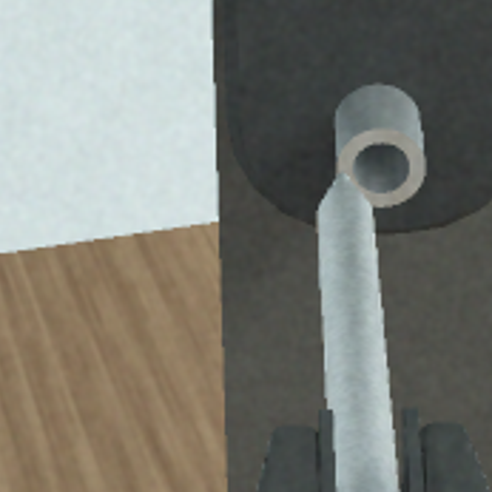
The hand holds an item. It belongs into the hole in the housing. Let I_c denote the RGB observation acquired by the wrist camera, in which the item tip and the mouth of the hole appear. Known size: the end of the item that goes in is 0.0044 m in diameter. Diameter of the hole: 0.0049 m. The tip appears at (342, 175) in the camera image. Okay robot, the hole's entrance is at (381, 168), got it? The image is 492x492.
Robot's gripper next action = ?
Move the item 3.3 mm to the right and 4.8 mm further from the camera. Then guide it straight in.

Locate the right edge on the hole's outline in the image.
(409, 166)

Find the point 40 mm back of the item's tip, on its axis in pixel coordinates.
(362, 461)

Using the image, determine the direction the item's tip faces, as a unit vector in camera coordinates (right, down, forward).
[-0.03, -0.48, 0.88]

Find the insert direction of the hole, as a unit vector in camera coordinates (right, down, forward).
[-0.02, -0.48, 0.88]

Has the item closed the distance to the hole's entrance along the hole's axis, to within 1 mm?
no

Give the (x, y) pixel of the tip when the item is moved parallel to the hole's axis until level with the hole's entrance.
(338, 120)
